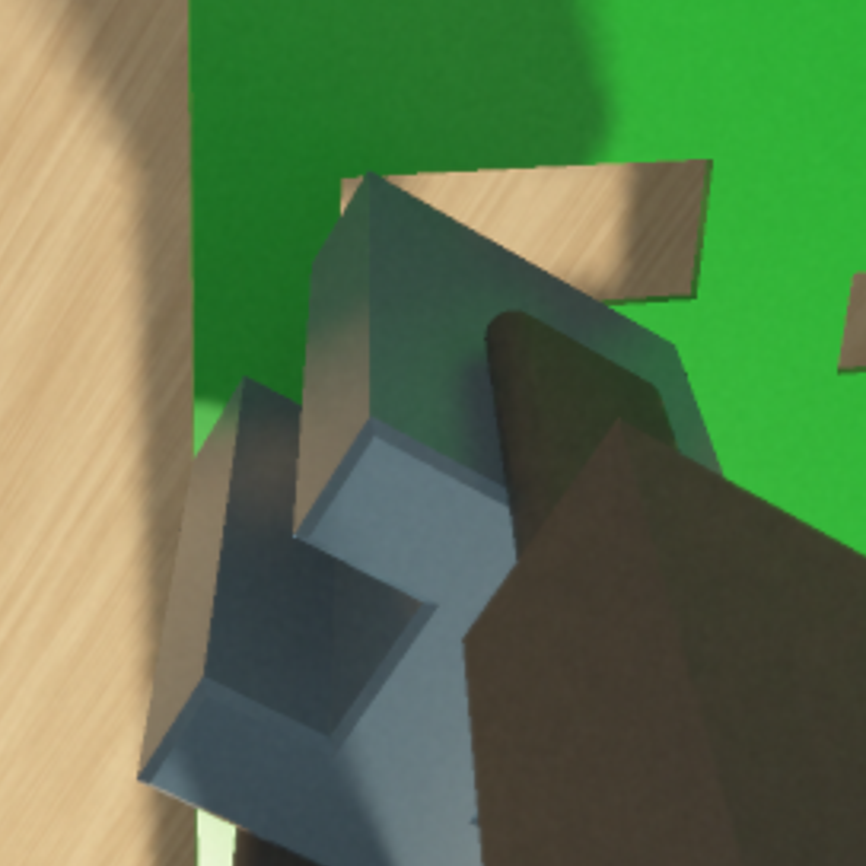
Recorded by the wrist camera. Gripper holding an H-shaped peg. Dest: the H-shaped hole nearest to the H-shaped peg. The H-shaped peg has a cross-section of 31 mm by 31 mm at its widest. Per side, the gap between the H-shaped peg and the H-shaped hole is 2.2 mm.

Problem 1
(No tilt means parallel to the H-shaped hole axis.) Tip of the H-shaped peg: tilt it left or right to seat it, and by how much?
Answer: Left by 15°

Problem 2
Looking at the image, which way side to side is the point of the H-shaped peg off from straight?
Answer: Right

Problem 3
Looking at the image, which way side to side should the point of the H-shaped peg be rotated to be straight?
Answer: Left

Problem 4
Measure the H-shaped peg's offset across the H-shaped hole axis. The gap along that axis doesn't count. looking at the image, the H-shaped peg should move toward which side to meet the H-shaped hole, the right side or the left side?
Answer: the right side

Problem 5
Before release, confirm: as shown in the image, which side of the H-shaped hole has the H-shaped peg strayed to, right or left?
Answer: Left

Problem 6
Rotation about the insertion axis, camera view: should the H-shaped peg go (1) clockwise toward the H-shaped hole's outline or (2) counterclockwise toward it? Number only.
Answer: 2
